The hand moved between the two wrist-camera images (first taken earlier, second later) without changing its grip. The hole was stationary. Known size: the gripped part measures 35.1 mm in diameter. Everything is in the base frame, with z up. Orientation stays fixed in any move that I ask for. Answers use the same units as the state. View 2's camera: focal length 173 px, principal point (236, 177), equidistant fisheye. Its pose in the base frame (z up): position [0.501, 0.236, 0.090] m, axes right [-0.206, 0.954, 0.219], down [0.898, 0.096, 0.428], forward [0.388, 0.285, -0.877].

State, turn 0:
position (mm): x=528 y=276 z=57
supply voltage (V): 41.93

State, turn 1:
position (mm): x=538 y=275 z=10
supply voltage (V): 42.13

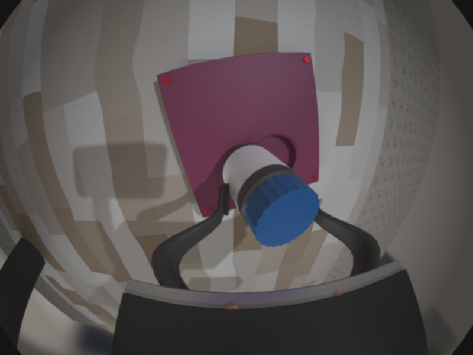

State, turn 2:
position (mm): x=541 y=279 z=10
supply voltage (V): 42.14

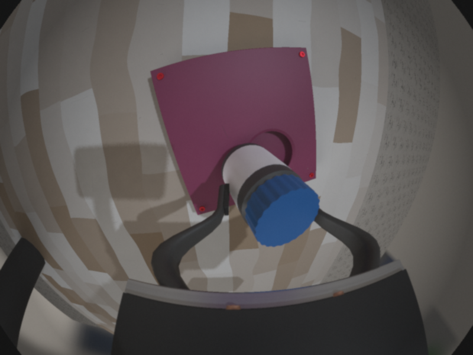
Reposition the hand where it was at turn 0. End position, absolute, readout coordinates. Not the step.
x=528 y=276 z=57
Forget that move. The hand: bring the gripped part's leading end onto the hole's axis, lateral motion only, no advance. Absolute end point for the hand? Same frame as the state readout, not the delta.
x=532 y=297 z=10
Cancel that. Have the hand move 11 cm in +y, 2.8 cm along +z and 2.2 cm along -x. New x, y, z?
x=519 y=389 z=38
